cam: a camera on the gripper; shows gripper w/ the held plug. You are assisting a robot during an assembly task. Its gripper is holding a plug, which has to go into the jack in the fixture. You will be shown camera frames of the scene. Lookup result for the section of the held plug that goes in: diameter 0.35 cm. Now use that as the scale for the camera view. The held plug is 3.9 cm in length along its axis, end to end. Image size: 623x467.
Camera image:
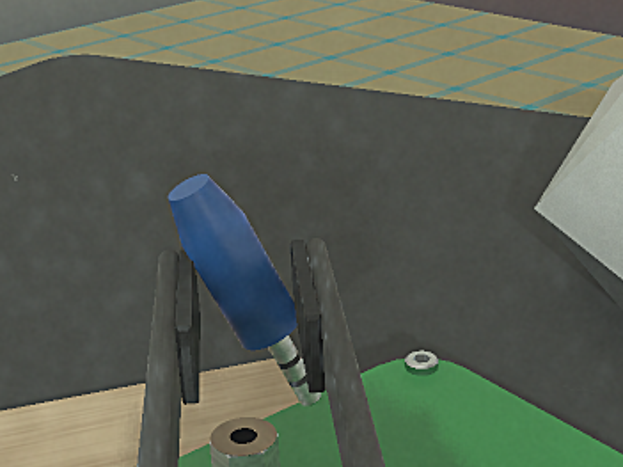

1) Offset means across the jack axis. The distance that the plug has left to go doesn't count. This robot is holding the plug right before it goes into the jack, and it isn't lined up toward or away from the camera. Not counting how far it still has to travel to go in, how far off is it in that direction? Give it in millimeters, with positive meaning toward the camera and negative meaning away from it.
-5.0 mm
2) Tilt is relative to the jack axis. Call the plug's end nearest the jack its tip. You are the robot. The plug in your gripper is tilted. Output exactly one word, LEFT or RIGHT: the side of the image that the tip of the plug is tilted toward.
RIGHT
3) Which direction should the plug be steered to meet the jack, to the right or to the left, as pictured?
It should be steered to the left.
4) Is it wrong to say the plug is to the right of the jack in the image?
No
